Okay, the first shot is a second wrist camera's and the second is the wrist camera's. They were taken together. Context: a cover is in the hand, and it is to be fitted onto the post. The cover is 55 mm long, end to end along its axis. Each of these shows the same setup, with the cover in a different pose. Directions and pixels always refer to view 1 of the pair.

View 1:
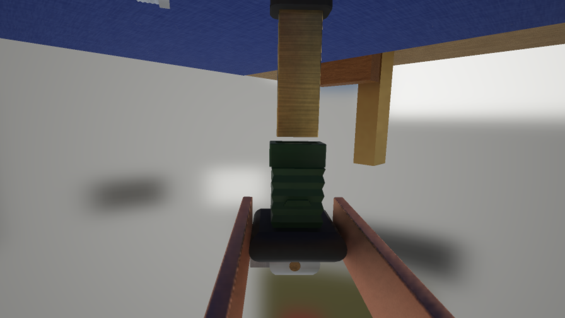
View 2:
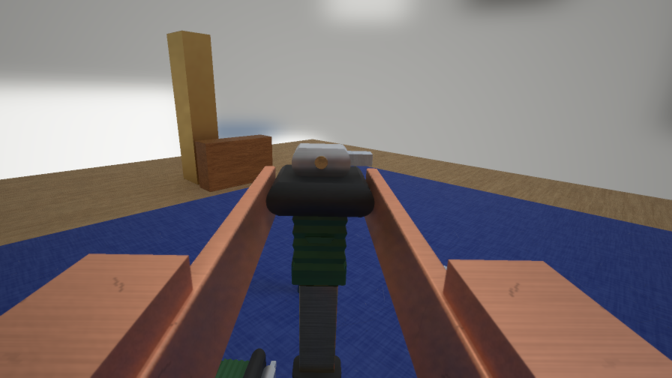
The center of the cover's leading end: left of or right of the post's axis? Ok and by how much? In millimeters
0.0 mm
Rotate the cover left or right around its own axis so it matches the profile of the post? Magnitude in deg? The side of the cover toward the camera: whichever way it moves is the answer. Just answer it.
0°
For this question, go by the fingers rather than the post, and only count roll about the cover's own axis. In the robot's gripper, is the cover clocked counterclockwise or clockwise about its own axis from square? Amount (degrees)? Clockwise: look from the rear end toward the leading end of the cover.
0°
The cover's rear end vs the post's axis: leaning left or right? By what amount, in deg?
0°

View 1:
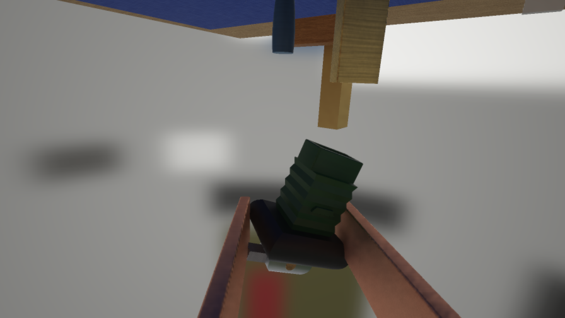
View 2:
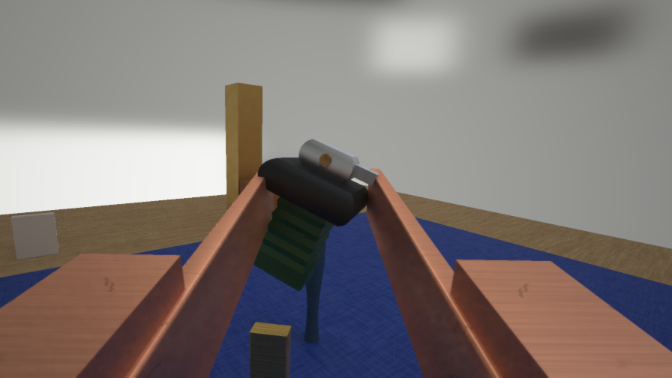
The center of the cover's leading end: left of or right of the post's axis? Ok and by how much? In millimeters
left, 4.3 mm
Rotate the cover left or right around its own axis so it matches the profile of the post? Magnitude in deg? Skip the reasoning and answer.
left, 10°
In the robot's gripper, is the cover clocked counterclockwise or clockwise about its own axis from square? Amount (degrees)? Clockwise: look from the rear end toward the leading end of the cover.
clockwise, 19°
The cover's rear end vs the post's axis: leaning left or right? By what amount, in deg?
left, 19°

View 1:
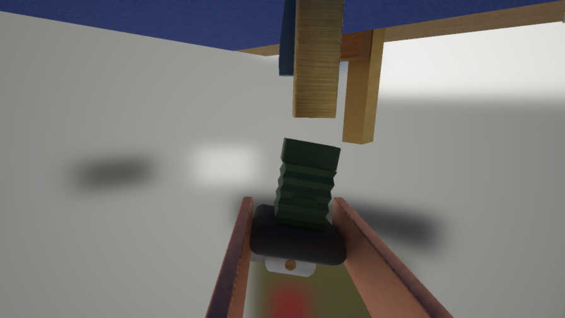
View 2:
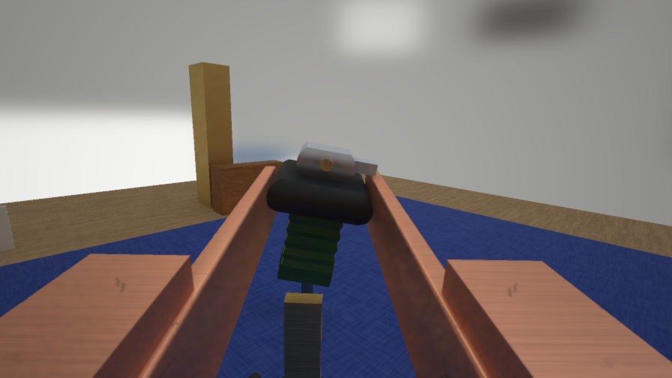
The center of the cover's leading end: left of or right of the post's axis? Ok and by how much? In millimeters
left, 0.3 mm
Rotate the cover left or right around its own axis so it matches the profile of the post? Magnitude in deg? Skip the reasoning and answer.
right, 3°
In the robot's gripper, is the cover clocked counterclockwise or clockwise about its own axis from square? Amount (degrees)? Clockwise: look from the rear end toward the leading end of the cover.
clockwise, 1°
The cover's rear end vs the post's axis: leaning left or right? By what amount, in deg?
left, 8°

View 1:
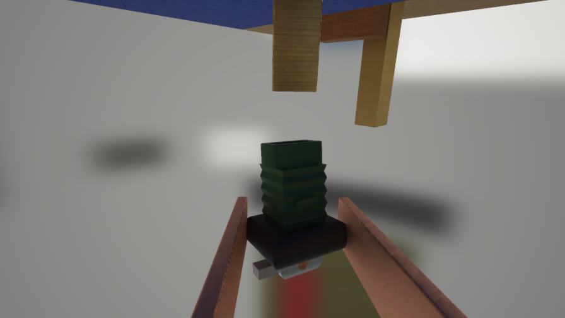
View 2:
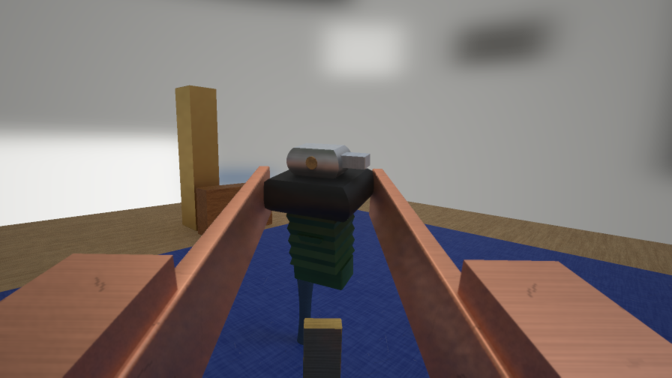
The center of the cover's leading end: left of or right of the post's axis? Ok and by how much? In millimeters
left, 0.3 mm
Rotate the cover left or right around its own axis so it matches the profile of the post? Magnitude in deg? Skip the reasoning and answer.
left, 26°
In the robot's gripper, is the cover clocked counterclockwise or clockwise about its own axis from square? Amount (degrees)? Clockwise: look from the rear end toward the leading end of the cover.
clockwise, 26°
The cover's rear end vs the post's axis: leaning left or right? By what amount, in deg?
right, 4°
